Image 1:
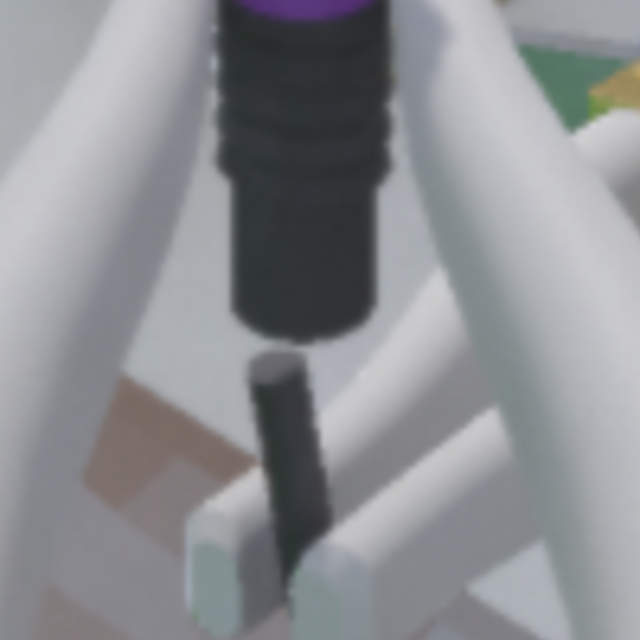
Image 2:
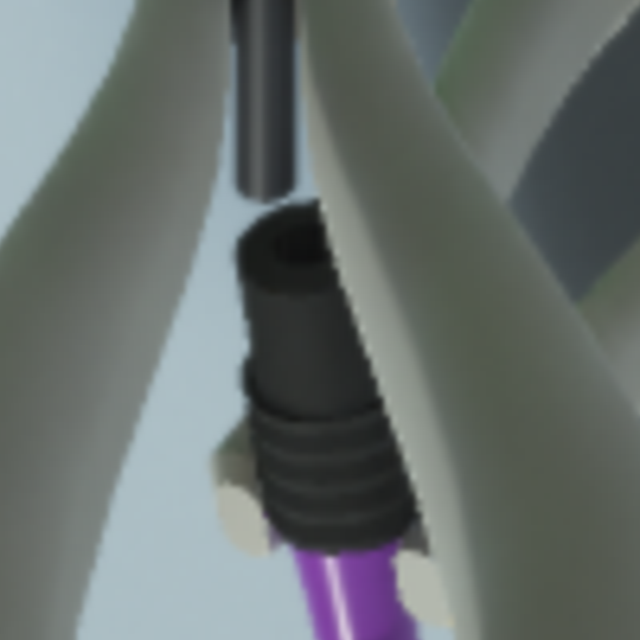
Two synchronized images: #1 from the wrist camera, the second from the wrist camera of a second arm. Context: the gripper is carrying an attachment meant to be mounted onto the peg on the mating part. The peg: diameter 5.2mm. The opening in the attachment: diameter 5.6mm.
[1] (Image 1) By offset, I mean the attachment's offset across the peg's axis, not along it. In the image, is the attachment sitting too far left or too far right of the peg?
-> Right
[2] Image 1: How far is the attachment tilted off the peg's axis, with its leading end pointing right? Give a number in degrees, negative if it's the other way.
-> -8
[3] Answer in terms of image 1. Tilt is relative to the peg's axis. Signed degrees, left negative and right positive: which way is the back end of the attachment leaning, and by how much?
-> +8°
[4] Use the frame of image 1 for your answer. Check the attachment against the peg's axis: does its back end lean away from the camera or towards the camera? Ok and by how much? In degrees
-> 1° towards
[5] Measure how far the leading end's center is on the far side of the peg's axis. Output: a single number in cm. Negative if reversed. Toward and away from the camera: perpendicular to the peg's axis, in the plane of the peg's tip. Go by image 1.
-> -0.16
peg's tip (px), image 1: (276, 365)
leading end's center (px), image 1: (303, 304)
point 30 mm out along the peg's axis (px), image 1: (220, 43)
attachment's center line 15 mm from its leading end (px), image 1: (303, 142)
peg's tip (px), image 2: (265, 181)
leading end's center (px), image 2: (306, 244)
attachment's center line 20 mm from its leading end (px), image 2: (334, 427)
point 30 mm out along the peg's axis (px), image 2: (265, 441)
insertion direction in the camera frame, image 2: [0.00, -0.85, -0.53]
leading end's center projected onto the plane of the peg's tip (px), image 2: (306, 187)
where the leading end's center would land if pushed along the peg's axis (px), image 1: (313, 369)
